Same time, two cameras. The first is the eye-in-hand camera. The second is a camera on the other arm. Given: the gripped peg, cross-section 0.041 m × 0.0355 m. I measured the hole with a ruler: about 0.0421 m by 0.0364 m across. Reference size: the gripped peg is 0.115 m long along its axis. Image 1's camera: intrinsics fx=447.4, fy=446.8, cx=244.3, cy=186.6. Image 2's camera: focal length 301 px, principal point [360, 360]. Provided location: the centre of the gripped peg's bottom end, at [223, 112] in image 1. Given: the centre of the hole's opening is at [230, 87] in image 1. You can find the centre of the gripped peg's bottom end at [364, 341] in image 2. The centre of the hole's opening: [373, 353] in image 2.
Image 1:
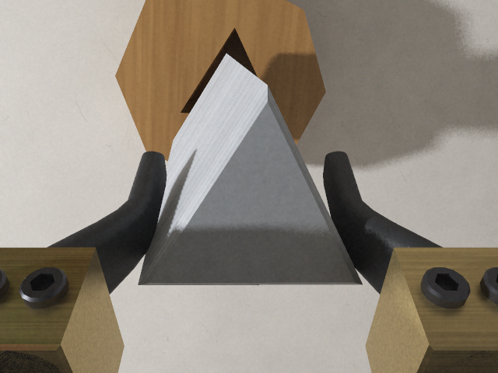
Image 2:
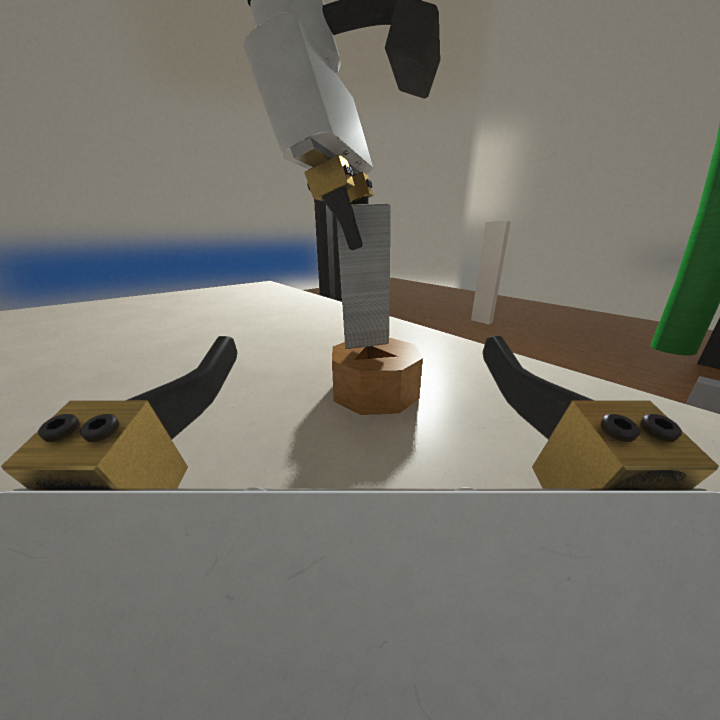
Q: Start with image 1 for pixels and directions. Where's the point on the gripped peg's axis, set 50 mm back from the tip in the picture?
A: [232, 140]
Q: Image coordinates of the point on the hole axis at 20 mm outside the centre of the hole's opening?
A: [229, 93]
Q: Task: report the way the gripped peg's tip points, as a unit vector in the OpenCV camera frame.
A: [-0.10, -0.33, 0.94]
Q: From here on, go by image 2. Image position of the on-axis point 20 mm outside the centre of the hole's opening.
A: [373, 332]
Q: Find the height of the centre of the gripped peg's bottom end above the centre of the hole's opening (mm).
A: 9 mm
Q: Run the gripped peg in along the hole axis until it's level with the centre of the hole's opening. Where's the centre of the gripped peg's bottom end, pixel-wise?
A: [364, 351]
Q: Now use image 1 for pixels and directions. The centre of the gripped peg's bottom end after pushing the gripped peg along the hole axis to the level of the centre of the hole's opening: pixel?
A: [224, 109]
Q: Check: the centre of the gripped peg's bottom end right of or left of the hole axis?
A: left
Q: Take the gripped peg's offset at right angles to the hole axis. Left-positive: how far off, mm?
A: 3 mm
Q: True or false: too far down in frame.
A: True
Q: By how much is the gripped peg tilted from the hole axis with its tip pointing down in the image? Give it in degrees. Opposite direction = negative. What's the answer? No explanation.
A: -1
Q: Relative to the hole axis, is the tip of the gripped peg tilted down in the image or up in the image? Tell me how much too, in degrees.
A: up, 1 deg
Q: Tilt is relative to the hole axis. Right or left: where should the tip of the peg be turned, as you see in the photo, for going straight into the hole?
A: right
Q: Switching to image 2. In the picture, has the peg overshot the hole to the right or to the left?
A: It has overshot to the left.
